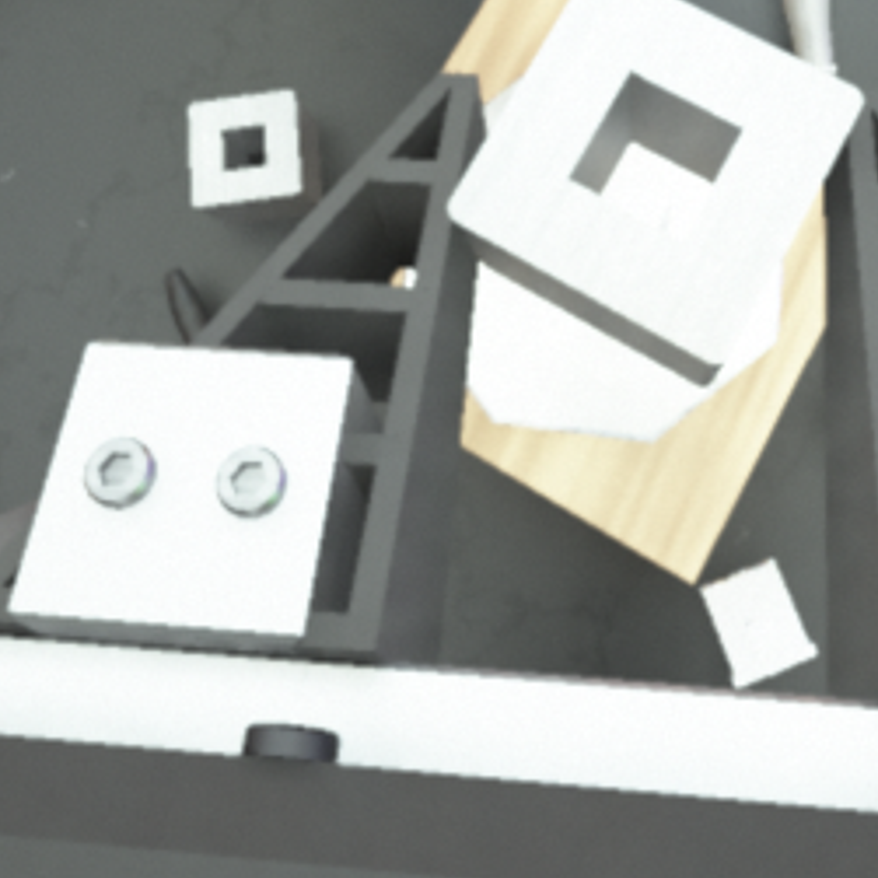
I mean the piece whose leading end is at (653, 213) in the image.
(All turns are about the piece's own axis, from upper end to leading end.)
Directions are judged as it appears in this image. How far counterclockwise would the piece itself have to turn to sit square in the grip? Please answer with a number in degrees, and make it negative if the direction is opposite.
26
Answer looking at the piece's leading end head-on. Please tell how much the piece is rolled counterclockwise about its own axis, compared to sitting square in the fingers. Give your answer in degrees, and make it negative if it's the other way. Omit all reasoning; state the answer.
26
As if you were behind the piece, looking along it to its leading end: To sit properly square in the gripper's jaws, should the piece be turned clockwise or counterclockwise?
Counterclockwise
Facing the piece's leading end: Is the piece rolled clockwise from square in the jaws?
No
